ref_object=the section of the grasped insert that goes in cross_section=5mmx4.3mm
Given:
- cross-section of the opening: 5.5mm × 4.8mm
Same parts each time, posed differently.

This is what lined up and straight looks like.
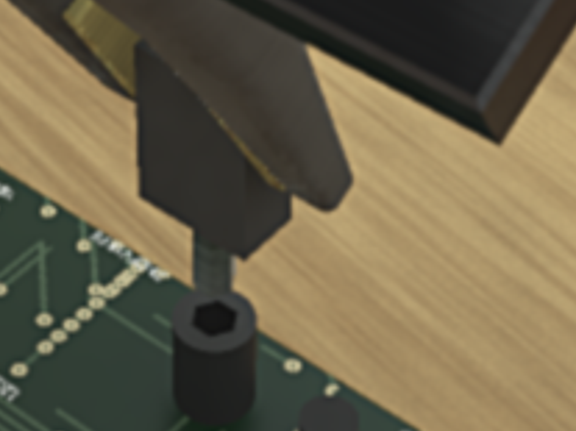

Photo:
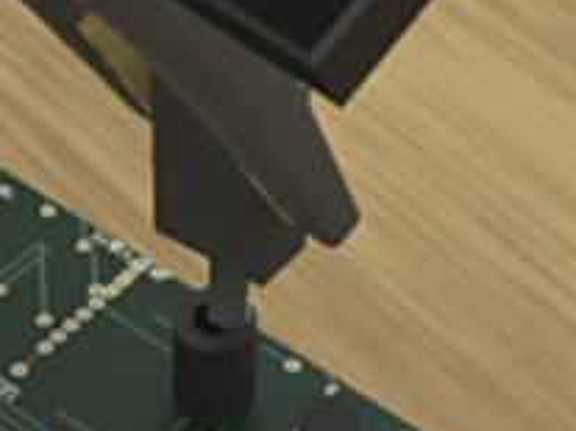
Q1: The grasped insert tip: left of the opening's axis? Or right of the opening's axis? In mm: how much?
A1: 2 mm right
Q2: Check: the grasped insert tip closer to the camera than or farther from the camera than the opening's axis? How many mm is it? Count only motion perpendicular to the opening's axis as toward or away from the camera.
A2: 0 mm
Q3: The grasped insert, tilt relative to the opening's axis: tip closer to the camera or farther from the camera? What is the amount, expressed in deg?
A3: 3° closer
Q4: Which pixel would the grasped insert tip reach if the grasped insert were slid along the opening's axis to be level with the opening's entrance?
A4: (229, 316)

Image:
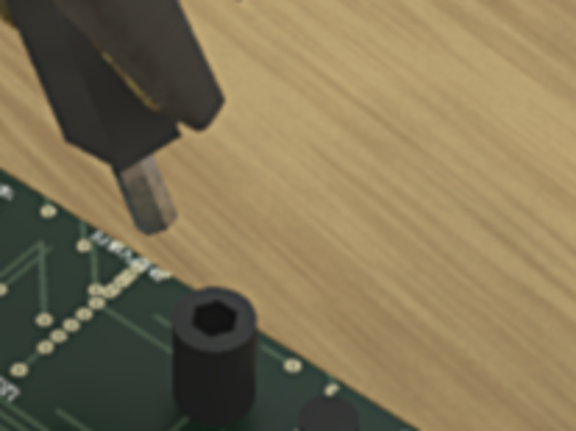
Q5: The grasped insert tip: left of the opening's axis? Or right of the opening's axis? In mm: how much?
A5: 6 mm left
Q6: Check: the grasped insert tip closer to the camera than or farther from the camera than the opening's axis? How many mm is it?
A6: 8 mm farther
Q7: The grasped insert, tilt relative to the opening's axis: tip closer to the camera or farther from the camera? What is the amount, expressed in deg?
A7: 18° closer
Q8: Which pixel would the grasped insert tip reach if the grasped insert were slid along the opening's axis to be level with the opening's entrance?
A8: (158, 262)

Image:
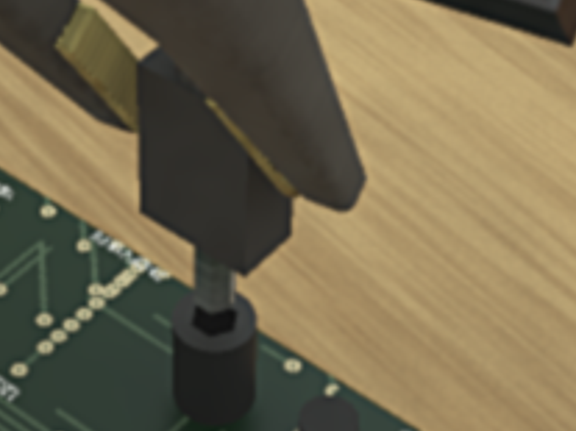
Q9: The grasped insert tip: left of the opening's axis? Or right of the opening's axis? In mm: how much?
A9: 0 mm
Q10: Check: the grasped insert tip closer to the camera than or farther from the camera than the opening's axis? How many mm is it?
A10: 0 mm
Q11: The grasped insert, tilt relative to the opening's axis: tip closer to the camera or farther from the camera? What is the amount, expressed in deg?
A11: 0°
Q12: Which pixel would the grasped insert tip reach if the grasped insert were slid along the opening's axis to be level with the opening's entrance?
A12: (214, 318)

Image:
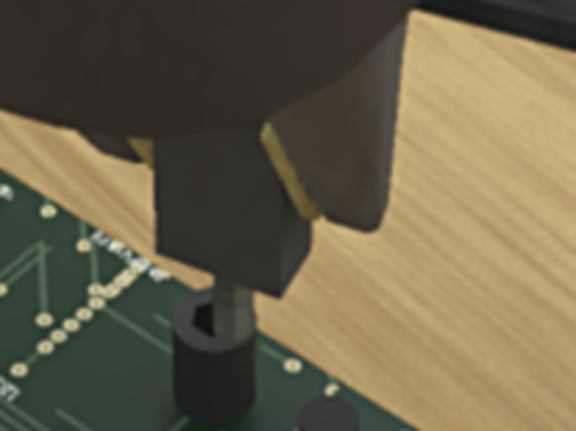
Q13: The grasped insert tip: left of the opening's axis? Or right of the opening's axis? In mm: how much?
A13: 2 mm right
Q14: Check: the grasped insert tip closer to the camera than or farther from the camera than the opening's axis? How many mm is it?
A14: 3 mm closer
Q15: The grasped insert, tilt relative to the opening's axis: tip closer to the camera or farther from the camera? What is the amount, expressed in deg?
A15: 0°
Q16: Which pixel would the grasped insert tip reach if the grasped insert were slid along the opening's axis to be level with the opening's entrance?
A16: (233, 340)

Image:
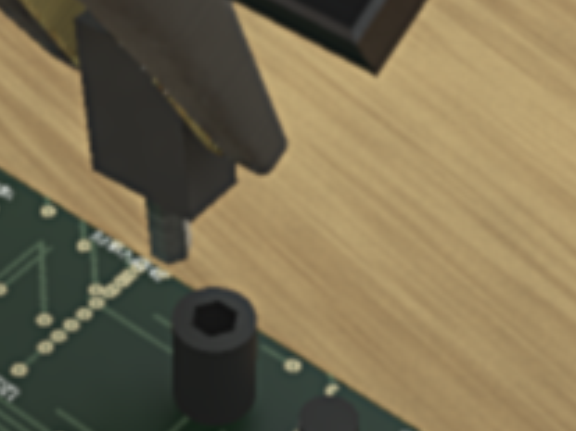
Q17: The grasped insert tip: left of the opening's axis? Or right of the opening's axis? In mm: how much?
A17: 5 mm left
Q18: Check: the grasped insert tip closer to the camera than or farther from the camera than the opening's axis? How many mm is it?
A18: 10 mm farther
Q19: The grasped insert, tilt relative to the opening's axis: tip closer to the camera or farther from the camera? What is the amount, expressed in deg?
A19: 3° closer
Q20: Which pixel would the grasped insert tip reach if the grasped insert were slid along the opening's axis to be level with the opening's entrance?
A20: (171, 254)
